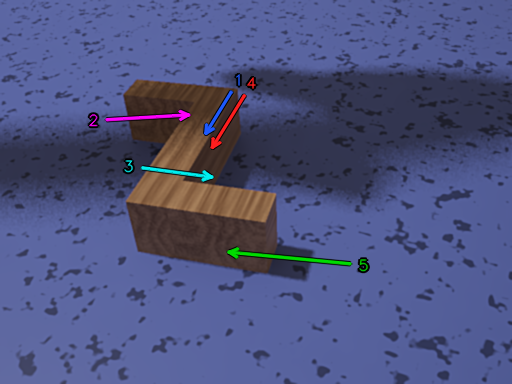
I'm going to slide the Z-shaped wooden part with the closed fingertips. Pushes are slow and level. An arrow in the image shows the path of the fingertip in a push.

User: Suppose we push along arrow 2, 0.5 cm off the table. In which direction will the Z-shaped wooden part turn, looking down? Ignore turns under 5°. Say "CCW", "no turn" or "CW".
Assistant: CW
